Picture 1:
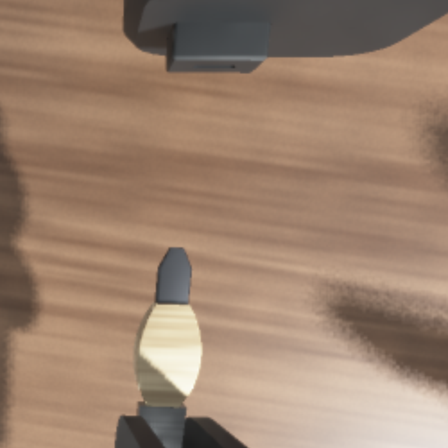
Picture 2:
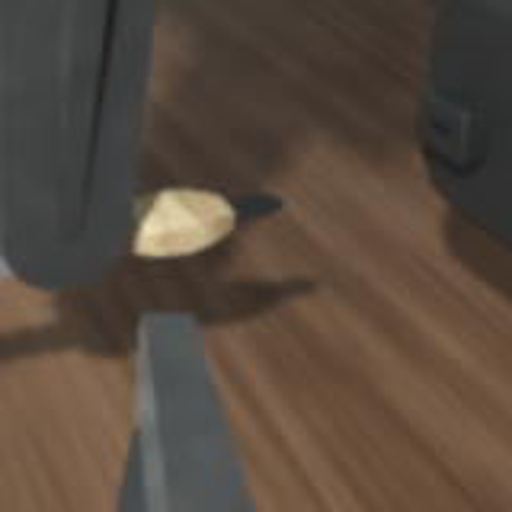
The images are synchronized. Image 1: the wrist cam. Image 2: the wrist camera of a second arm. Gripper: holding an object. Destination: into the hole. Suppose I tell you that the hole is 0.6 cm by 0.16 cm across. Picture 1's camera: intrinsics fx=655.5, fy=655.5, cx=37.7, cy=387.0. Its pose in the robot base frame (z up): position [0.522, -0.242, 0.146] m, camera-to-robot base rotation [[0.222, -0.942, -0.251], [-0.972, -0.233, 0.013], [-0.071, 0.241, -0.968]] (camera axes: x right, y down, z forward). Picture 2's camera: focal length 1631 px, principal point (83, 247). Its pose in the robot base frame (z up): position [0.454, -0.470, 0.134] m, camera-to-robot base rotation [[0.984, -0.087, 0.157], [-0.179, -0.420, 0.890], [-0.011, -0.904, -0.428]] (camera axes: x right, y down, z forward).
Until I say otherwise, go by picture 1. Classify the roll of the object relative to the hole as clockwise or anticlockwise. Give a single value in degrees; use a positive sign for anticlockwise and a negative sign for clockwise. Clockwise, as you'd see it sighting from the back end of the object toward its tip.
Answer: -4
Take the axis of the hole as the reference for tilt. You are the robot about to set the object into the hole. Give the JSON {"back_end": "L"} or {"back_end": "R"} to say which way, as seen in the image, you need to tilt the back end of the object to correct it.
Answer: {"back_end": "R"}
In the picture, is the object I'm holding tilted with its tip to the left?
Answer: No
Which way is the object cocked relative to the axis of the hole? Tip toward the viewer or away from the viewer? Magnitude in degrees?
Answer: 1° toward
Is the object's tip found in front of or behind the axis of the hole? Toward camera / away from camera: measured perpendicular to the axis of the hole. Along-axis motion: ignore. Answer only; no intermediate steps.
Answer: behind
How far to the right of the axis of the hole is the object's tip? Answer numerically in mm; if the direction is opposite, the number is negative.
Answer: -3.5
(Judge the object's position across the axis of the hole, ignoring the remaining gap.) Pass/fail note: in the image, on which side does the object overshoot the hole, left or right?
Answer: Left
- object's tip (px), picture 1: (176, 247)
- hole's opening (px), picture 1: (214, 66)
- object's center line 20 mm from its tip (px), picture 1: (165, 367)
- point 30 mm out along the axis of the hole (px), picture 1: (197, 282)
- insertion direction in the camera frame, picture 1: [0.02, -0.97, -0.24]
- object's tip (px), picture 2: (281, 200)
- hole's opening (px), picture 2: (439, 127)
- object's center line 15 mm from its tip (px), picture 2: (189, 218)
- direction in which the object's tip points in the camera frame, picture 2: [0.93, -0.19, 0.30]
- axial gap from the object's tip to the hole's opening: 25.1 mm
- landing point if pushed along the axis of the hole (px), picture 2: (426, 174)
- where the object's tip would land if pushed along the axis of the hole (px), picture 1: (188, 79)
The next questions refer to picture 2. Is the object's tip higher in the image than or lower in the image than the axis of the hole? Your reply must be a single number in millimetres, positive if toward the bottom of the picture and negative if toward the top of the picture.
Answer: 6.6
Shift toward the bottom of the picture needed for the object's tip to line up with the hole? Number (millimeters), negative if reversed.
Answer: -6.6
